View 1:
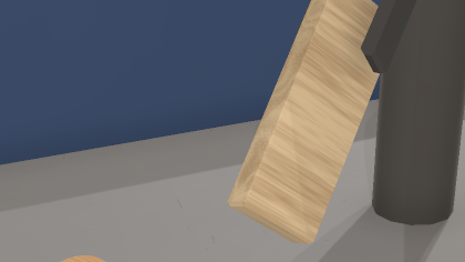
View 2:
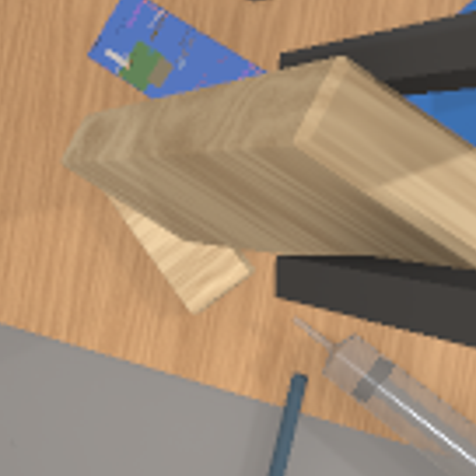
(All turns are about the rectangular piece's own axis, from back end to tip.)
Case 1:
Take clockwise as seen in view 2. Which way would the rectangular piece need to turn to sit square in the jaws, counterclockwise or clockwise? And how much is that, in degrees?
counterclockwise, 30 degrees

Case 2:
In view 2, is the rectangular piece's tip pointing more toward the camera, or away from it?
away

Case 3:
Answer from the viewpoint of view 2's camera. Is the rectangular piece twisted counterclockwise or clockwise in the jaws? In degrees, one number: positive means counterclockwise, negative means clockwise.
-30
